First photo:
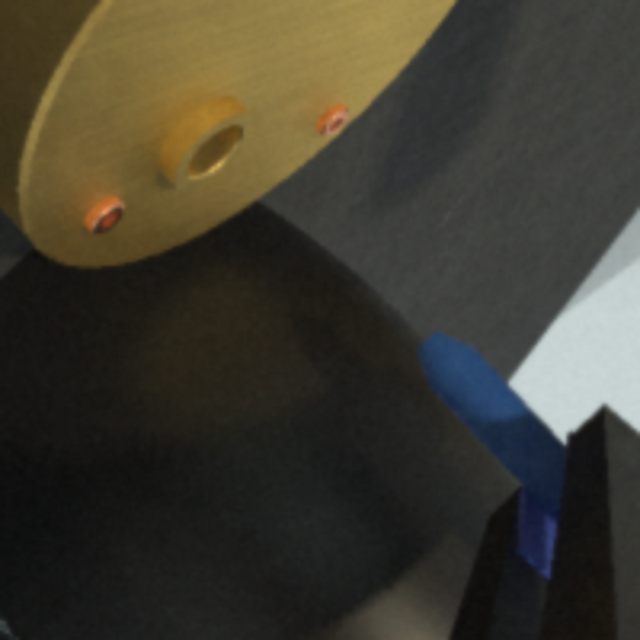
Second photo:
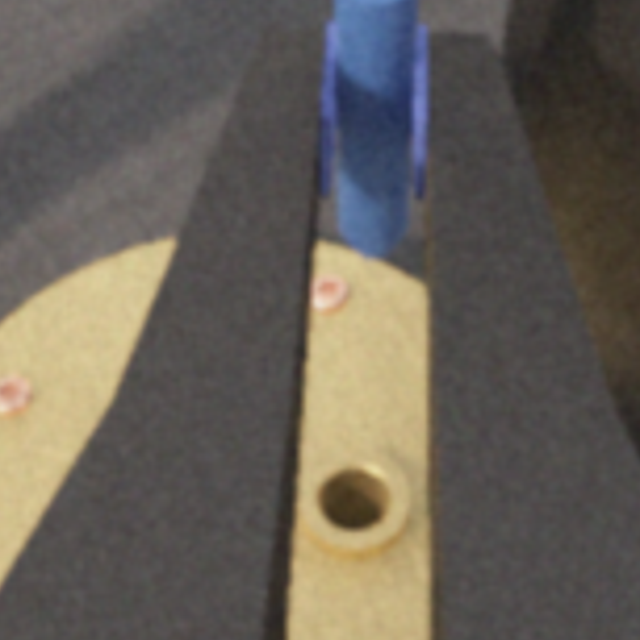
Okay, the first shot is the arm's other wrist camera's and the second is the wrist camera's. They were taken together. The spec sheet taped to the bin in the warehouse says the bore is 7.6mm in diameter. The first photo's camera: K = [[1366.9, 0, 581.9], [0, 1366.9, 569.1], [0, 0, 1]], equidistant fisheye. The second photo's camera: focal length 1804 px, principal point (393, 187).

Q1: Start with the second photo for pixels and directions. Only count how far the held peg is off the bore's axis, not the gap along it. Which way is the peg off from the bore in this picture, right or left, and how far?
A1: Right, 2 mm
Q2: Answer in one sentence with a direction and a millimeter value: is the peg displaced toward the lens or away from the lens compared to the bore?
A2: It is displaced 11 mm away from the lens.
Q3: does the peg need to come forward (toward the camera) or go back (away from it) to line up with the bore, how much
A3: forward, 11 mm
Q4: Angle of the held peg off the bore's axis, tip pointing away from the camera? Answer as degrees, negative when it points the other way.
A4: 0
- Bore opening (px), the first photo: (215, 152)
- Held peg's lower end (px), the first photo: (427, 342)
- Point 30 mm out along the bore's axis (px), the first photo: (392, 339)
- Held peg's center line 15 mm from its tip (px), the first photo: (517, 436)
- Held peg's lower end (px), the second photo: (373, 245)
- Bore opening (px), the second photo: (354, 497)
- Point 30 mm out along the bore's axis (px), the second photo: (355, 345)
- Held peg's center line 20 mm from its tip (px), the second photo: (375, 112)
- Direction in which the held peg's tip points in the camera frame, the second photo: [-0.02, 0.61, 0.79]
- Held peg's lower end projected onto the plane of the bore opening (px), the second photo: (370, 408)
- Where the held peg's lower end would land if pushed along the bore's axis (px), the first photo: (255, 161)
